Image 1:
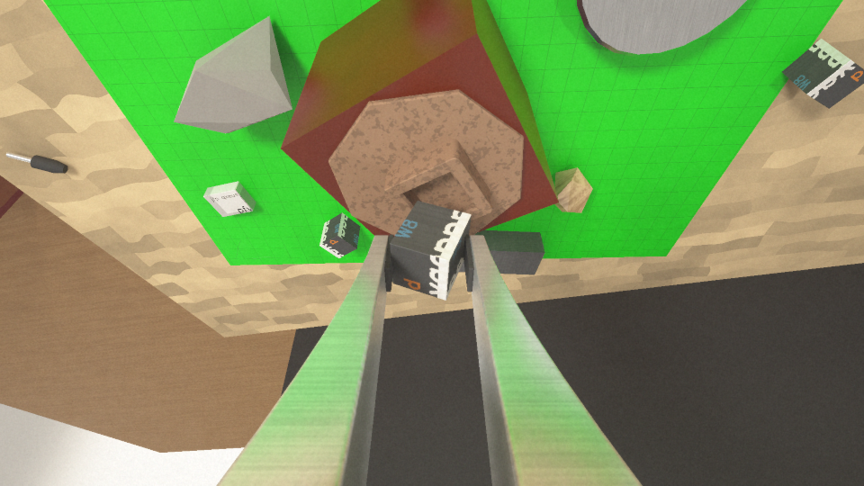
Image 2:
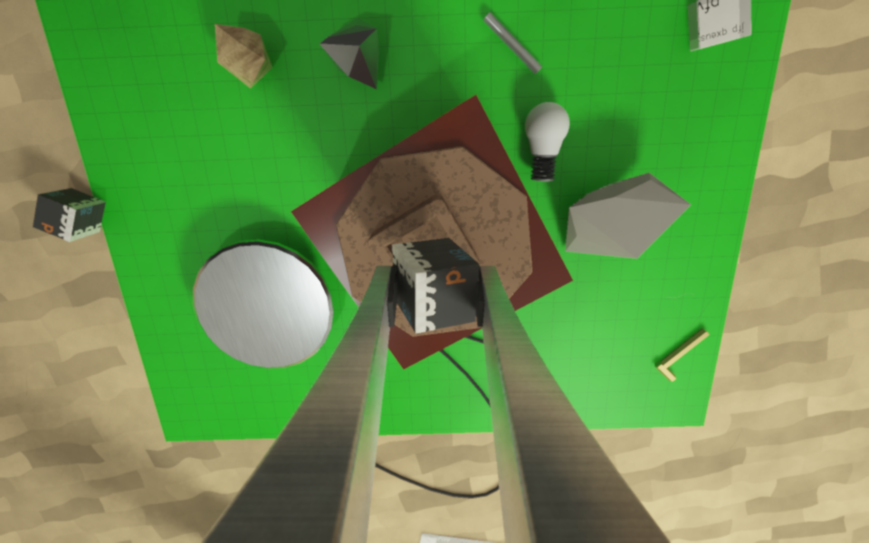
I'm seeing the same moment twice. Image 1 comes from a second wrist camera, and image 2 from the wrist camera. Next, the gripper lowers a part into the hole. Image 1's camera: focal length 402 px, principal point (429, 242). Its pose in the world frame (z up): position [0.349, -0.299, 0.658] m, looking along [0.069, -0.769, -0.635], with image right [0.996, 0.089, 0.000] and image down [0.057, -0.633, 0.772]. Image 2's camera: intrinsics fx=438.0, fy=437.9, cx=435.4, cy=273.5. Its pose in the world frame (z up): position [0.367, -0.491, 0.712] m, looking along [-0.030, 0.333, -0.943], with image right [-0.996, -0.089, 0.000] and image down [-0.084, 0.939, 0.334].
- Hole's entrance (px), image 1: (439, 202)
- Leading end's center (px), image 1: (442, 228)
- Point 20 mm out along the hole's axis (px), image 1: (440, 234)
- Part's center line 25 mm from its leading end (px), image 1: (422, 266)
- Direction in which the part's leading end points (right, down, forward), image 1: [0.36, -0.65, 0.67]
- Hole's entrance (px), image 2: (424, 256)
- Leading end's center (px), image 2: (421, 268)
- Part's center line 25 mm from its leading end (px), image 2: (443, 294)
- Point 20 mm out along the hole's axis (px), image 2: (423, 270)
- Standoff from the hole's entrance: 16.4 mm
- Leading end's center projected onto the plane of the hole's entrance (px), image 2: (422, 256)
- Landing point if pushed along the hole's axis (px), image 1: (442, 201)
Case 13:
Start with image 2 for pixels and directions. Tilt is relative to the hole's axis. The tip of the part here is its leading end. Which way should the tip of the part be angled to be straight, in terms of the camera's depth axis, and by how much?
Away from the camera, 4°
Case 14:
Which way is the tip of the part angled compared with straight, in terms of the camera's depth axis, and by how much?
Toward the camera, 4°
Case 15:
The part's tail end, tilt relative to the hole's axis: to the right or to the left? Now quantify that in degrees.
Right, 22°
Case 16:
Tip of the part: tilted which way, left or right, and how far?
22° to the left
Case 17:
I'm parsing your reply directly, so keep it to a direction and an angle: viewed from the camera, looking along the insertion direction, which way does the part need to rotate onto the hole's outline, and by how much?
counterclockwise 31°
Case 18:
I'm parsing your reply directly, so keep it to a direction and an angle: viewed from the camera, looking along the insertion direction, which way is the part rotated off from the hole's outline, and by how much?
clockwise 31°
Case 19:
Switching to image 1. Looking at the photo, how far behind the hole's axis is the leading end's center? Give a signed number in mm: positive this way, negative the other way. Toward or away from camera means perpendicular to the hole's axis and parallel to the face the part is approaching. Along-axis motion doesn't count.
0.0
